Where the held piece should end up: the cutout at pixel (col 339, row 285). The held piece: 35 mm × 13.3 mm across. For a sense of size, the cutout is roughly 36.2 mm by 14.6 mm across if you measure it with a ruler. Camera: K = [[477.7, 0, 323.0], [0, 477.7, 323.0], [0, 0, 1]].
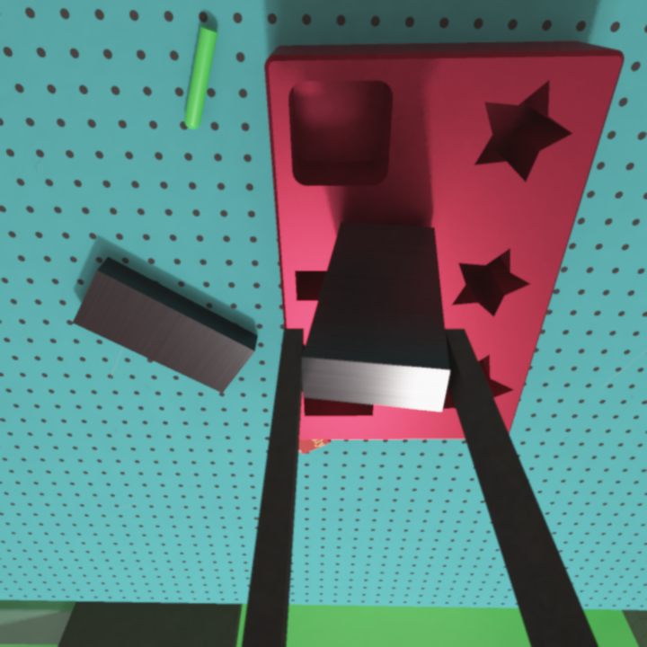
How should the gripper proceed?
Swing the held piece's tail end 8 deg right, pivoting on its tip. Move the held piece 20.3 mm left and 18.4 mm away from the camera. Then slide it straight in.
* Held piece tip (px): x=385, y=241
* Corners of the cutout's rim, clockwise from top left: x=294, y=270, x=384, y=269, x=382, y=300, x=296, y=301
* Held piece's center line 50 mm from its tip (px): x=379, y=314
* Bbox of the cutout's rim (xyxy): [294, 269, 384, 301]
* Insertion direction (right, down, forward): [0.01, -0.58, 0.82]
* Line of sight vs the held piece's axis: 25 deg
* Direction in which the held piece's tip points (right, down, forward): [0.15, -0.57, 0.81]
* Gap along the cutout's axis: 2.6 mm
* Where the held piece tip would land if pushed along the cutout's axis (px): x=385, y=238
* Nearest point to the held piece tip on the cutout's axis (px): x=339, y=289
